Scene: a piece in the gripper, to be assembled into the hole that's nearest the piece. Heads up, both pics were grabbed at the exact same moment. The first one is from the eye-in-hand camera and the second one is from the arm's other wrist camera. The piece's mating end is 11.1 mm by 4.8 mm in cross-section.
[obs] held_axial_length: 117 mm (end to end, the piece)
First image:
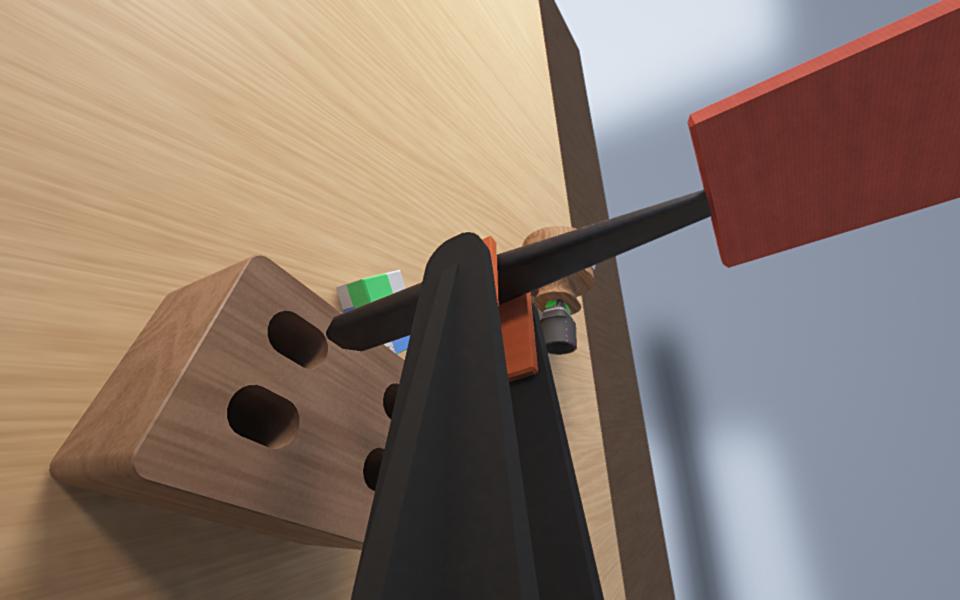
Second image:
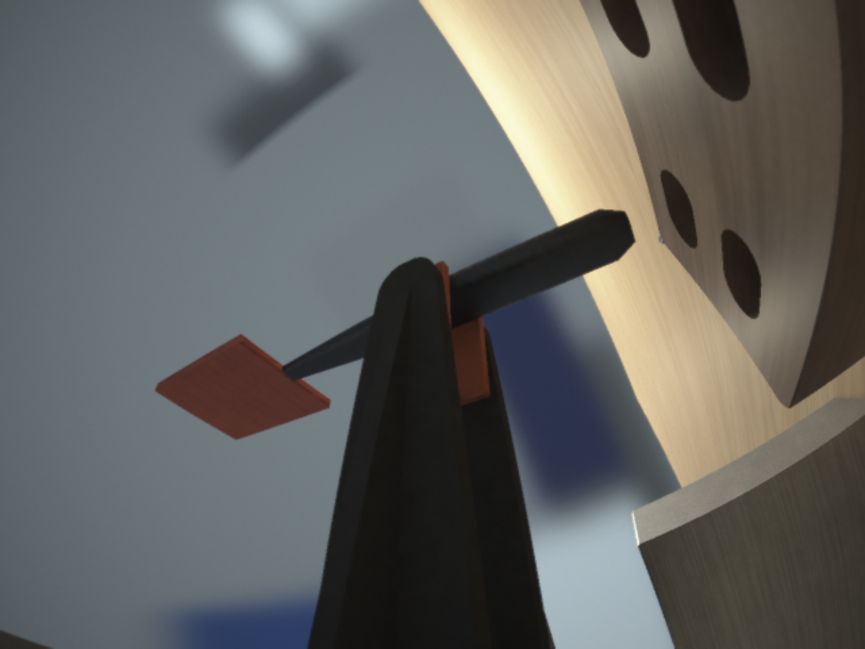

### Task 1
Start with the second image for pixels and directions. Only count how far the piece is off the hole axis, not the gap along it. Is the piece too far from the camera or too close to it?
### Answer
Too close to the camera, by 1.8 mm.

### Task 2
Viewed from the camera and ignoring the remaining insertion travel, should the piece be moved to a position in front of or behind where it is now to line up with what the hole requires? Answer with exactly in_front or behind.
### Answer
behind

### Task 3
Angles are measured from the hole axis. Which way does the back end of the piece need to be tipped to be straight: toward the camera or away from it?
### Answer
The back end needs to be tipped toward the camera.

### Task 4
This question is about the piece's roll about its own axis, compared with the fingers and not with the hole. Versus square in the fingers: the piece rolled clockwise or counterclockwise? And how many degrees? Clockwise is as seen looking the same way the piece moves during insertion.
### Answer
0°

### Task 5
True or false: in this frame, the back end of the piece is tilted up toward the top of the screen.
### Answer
True

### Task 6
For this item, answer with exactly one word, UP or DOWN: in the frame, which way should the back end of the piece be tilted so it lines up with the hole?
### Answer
DOWN
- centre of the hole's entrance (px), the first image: [299, 340]
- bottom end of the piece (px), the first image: [337, 338]
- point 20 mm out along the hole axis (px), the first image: [360, 324]
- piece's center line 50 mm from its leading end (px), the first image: [542, 263]
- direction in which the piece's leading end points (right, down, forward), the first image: [-0.86, 0.30, 0.41]
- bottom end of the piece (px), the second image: [629, 226]
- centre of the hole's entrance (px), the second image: [679, 210]
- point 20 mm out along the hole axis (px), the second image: [585, 260]
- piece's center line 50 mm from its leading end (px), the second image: [385, 331]
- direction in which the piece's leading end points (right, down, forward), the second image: [0.86, -0.36, -0.36]
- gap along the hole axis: 10.3 mm
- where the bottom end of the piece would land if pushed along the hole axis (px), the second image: [678, 200]
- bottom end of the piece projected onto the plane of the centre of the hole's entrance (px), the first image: [307, 346]
